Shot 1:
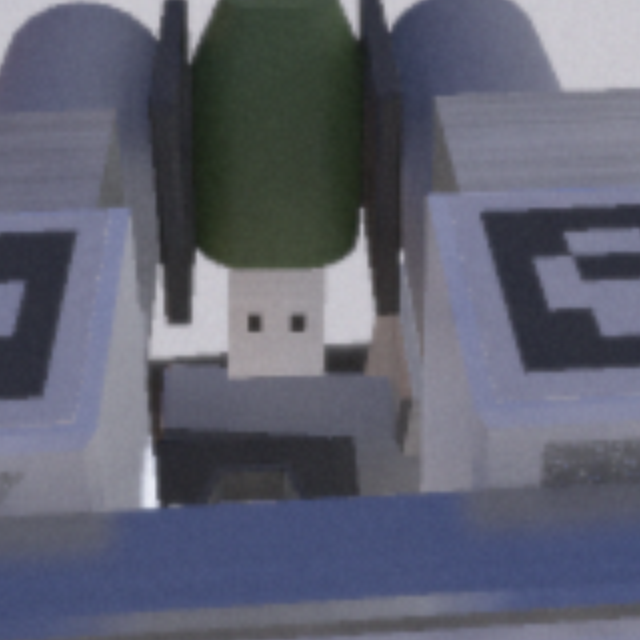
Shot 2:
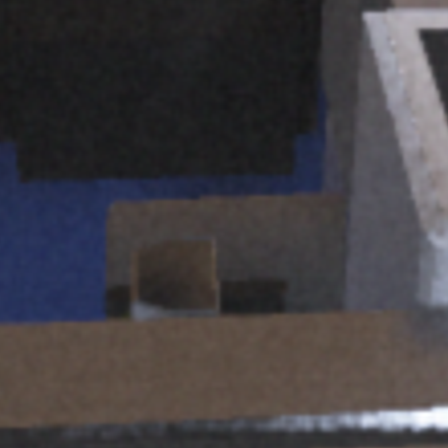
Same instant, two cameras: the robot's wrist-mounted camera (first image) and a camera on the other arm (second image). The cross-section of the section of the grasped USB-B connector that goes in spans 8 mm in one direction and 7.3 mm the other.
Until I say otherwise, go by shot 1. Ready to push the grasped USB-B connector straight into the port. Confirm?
Not yet. Shift the grasped USB-B connector 0.0023 m to the left and 0.0013 m away from the viewer. Then slide it straight in.
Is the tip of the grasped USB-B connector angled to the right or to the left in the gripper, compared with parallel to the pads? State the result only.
Left
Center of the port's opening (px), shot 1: [253, 503]
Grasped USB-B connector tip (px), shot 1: [274, 351]
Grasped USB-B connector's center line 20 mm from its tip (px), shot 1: [277, 148]
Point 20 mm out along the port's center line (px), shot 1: [247, 330]
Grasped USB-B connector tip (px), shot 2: [175, 274]
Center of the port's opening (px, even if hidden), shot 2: [157, 99]
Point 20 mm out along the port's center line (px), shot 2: [159, 261]
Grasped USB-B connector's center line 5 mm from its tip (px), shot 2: [173, 312]
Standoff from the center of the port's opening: 0.0188 m
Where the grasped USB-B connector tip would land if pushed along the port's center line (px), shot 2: [174, 120]
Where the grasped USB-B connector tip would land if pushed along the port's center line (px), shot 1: [278, 513]
